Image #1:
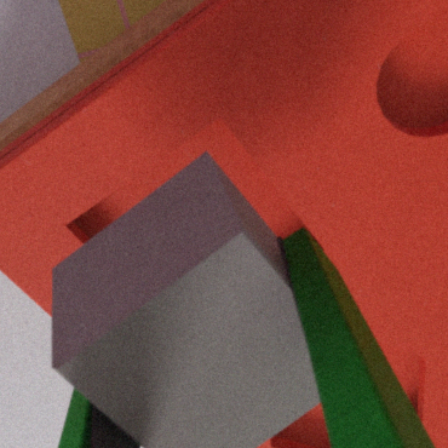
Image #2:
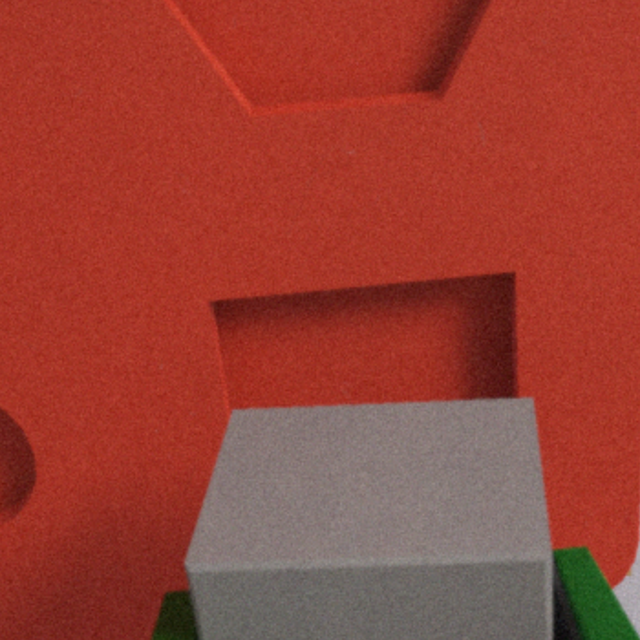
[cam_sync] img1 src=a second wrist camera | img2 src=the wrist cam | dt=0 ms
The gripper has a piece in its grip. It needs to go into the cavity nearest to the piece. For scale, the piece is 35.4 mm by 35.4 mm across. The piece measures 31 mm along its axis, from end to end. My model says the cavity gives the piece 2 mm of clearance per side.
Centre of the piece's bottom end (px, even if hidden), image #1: (186, 272)
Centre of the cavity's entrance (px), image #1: (198, 238)
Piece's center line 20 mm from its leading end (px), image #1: (204, 331)
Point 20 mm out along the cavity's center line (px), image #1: (205, 294)
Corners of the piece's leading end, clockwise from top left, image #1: (56, 267), (205, 153), (307, 277), (170, 377)
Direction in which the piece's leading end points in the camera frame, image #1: [-0.20, -0.41, 0.89]
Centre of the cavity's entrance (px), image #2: (375, 419)
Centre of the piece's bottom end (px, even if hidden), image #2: (392, 523)
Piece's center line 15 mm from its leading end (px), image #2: (387, 599)
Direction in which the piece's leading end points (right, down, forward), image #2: [0.02, -0.51, 0.86]
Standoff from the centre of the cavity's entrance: 0.0179 m
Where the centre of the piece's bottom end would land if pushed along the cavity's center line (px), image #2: (382, 451)
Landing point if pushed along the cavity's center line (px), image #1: (182, 223)
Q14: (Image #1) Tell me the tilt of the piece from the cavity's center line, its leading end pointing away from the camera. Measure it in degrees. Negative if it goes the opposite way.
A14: 4.3
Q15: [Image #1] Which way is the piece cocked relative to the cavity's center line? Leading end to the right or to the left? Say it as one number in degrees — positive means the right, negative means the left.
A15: -5.9
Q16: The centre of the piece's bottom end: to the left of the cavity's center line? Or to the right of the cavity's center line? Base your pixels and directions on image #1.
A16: Left
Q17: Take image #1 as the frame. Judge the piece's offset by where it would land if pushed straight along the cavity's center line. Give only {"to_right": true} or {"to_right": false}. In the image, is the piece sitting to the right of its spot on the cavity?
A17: {"to_right": false}
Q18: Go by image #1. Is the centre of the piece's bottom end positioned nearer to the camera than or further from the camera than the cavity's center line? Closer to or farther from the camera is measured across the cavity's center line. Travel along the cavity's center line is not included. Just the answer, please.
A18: Nearer
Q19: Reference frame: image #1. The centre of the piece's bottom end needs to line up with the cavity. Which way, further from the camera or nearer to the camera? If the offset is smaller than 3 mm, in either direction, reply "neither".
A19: Further
